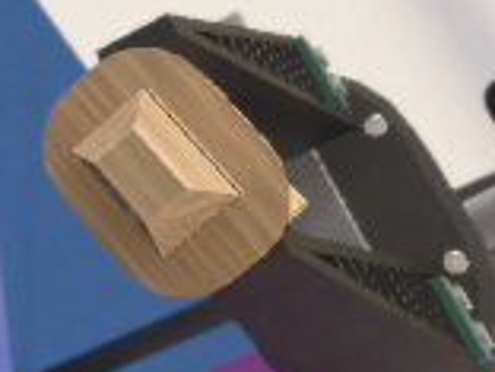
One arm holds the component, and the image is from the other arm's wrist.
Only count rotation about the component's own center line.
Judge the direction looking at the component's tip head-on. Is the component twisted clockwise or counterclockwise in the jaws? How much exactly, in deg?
14.2° counterclockwise

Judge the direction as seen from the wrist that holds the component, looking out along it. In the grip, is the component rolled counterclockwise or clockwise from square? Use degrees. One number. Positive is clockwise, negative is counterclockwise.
14.2
